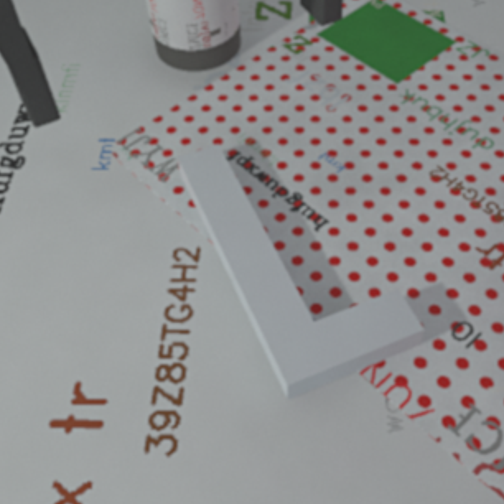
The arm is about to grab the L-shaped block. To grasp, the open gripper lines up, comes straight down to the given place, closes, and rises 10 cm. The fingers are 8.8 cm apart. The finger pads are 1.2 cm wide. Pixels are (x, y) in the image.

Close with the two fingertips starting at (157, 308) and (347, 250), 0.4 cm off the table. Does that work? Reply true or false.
true
